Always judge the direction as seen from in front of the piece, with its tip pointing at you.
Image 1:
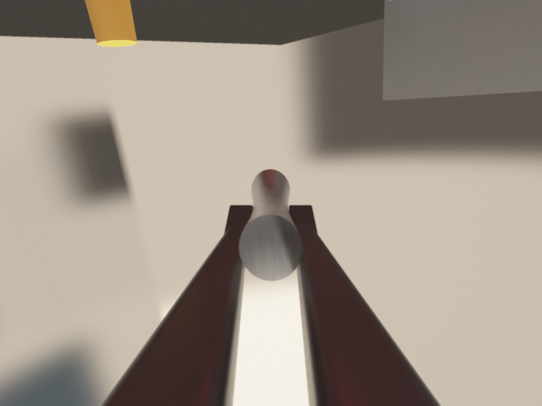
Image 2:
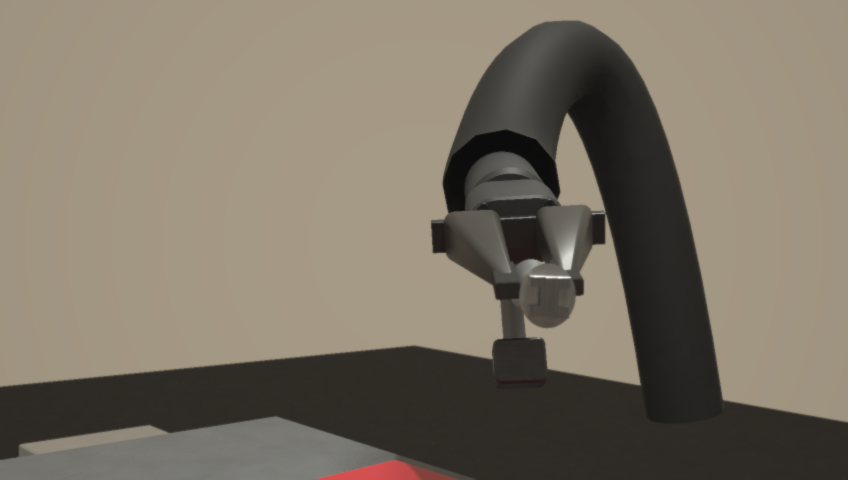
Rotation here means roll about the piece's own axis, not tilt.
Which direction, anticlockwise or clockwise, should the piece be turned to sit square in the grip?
Anticlockwise
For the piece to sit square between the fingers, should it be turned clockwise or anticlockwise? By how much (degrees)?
Anticlockwise, 5 degrees
